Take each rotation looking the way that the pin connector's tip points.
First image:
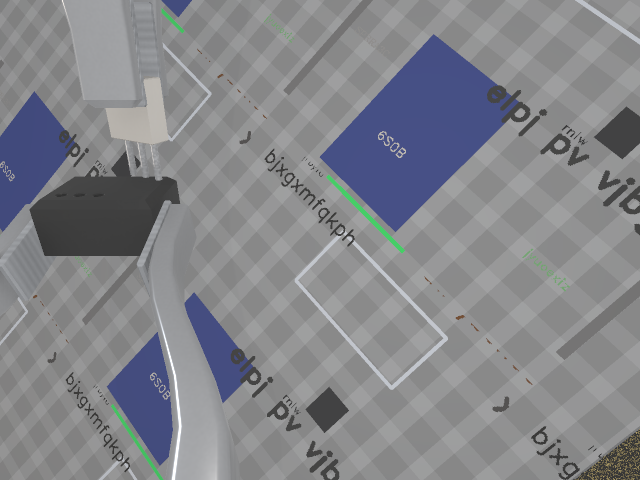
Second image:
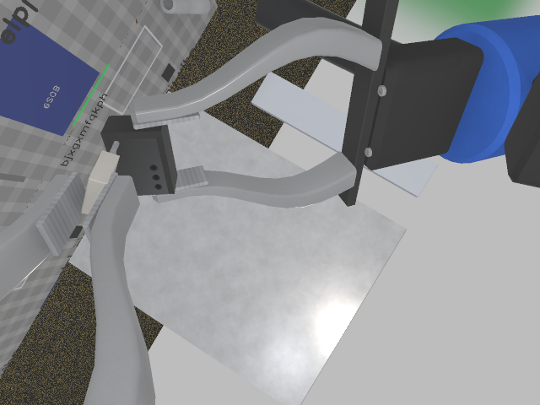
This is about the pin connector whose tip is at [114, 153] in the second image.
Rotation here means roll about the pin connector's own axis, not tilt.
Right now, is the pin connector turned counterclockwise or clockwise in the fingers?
clockwise
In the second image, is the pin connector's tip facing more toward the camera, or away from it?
away
